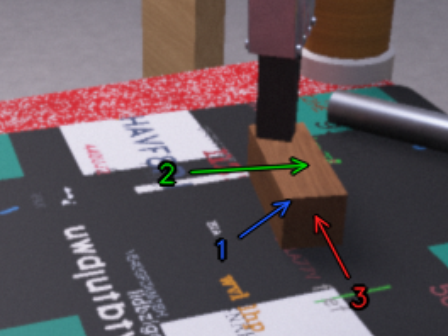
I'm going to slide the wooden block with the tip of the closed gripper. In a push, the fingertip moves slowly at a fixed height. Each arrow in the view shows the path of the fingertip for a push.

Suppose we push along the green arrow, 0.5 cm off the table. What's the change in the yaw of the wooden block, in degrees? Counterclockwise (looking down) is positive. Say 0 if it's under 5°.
-42
